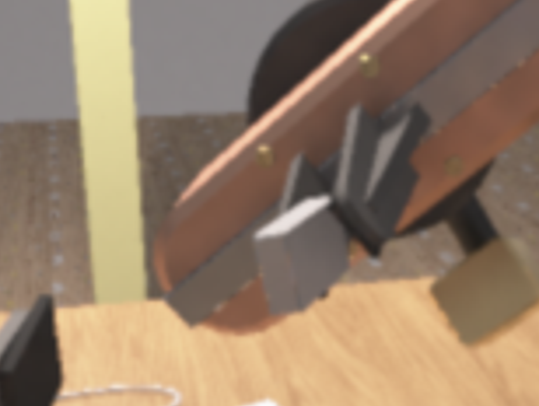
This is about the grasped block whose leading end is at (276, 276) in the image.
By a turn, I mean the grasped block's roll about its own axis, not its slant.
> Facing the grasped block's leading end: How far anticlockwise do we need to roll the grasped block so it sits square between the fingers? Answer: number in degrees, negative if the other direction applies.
+28
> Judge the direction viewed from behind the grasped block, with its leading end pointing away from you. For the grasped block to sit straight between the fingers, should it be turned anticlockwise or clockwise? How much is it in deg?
clockwise, 28°
